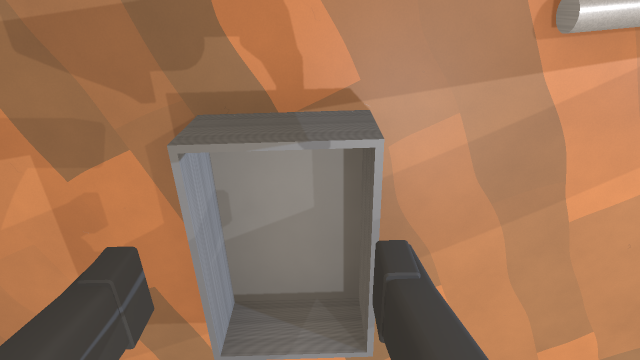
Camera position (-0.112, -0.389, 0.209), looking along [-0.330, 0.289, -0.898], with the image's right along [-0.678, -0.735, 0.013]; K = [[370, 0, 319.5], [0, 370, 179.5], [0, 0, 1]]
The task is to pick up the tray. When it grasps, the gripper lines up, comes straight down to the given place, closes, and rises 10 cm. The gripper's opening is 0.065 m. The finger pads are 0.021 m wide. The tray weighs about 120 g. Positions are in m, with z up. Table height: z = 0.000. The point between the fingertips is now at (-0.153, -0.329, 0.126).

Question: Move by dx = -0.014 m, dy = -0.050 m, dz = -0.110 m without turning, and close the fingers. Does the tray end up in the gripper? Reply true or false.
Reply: false
